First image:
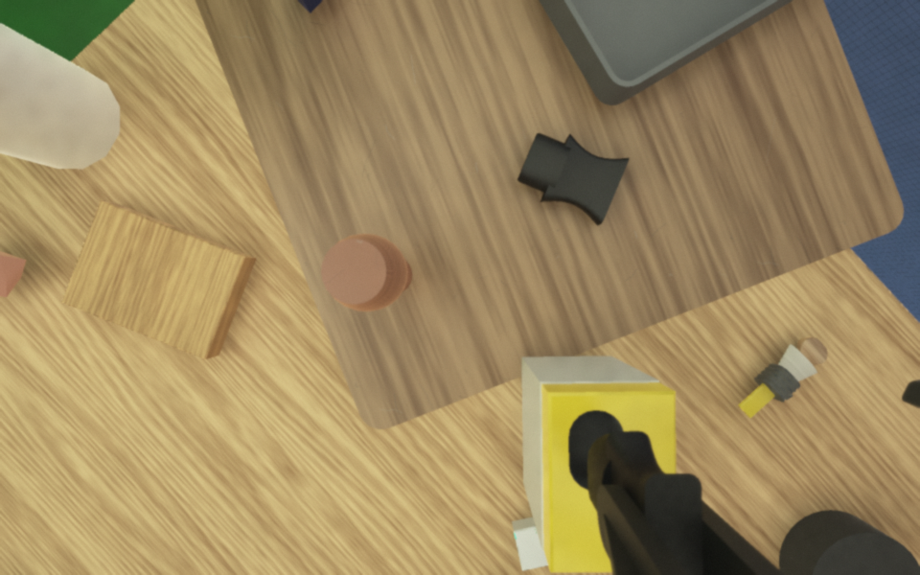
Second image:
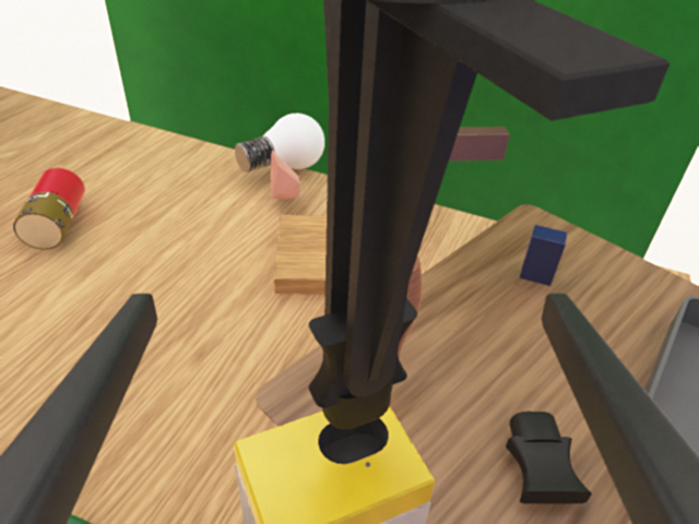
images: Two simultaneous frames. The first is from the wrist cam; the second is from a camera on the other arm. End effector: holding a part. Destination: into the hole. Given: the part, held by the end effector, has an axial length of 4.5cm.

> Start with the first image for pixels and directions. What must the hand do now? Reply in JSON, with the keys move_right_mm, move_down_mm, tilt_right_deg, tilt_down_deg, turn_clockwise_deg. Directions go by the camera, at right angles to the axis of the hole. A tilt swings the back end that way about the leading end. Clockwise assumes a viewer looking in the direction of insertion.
{"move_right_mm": -0.1, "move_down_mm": -0.1, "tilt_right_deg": 0, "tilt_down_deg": 0, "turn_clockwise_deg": 0}

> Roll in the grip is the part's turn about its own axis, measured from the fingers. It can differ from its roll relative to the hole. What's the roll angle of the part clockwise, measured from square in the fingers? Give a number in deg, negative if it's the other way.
0

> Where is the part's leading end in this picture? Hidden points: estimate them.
(613, 472)

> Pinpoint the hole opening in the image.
(596, 450)

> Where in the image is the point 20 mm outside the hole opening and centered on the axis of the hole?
(613, 473)

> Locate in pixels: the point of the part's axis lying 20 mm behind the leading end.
(635, 502)

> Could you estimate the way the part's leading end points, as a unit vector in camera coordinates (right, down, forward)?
[0.02, -0.01, 1.00]

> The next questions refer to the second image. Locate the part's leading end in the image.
(356, 406)

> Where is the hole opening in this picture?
(353, 437)

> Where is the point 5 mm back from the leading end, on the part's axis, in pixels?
(357, 398)

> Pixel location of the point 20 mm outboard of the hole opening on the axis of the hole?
(356, 405)

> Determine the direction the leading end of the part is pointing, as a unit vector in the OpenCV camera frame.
[-0.05, 0.77, 0.64]

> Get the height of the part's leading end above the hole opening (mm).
19.5

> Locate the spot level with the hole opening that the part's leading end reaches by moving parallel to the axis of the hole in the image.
(353, 437)

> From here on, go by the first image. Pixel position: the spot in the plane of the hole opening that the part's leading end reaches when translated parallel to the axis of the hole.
(596, 451)
